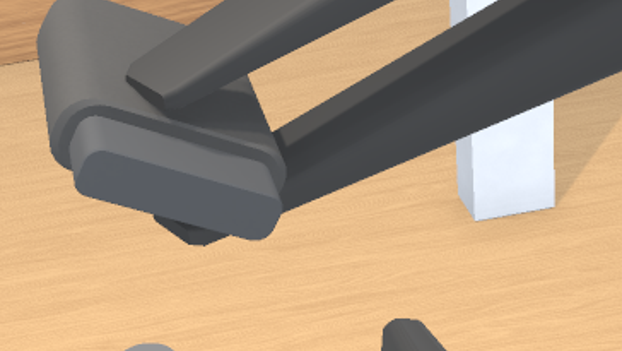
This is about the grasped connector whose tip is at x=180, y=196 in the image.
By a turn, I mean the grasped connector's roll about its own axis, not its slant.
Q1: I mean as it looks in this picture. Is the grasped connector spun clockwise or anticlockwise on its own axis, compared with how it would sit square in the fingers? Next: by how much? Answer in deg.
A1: Clockwise, 32°
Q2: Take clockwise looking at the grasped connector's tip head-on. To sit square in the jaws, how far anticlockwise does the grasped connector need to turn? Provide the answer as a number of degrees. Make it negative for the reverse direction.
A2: 32
